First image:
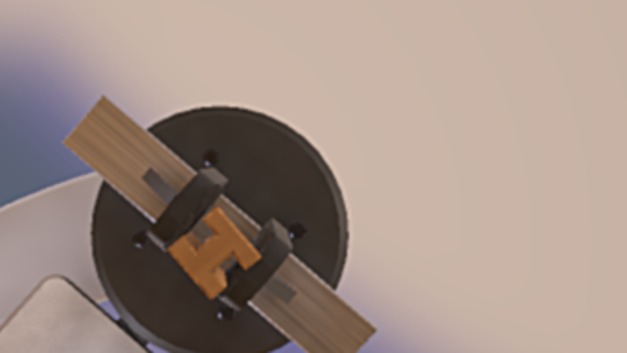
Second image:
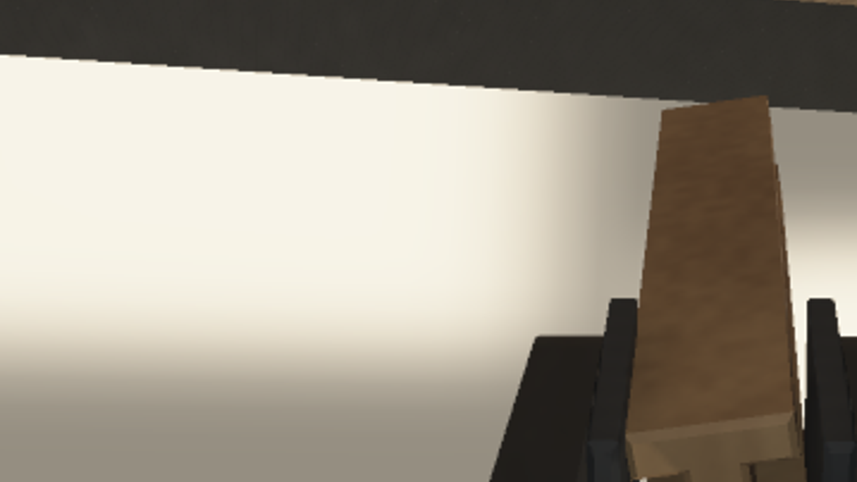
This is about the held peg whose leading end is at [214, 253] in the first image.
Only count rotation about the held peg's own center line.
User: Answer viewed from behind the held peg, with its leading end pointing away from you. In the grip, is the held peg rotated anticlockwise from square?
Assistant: yes
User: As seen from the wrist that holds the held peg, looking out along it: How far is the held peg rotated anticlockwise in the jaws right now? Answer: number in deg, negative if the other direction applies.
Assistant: 8.7
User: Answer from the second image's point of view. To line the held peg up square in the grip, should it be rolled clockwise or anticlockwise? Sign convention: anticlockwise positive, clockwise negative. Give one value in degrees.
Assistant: -8.7
